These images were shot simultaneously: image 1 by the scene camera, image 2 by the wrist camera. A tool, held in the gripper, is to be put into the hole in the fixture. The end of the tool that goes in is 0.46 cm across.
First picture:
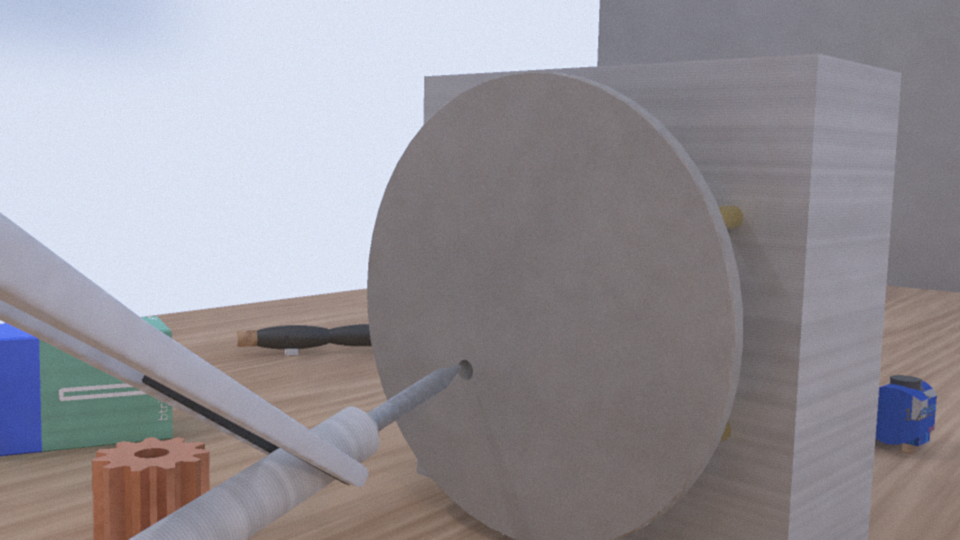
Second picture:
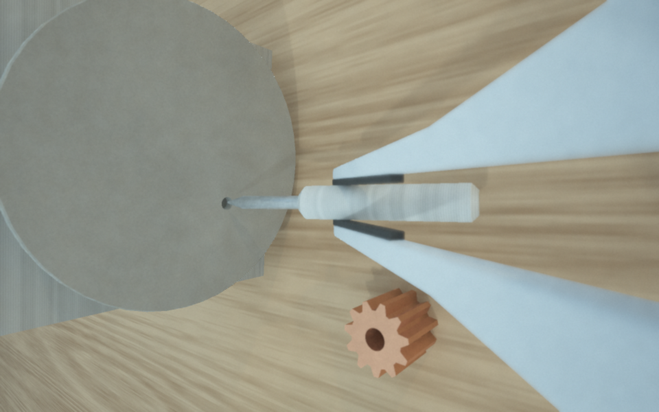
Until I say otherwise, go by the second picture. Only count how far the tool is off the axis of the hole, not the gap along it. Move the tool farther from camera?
Yes
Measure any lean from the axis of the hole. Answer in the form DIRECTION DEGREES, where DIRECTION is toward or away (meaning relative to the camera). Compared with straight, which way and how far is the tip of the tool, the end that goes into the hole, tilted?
toward 15
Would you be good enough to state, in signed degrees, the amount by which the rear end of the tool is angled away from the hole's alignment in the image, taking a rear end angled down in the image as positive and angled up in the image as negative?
-6°
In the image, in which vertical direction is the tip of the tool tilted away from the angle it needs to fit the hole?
Down
